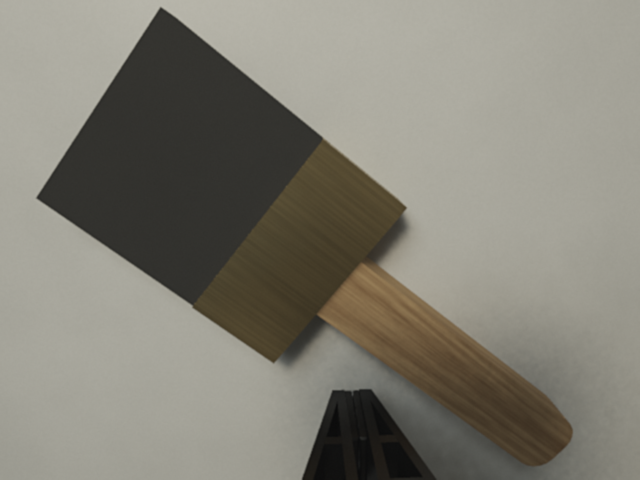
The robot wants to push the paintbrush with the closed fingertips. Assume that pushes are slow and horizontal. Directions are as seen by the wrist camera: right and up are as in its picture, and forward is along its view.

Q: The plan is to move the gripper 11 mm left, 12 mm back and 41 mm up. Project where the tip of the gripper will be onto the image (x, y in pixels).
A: (311, 272)

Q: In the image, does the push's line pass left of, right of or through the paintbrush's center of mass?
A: Through it

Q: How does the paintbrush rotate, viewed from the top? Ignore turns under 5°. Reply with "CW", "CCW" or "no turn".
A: no turn
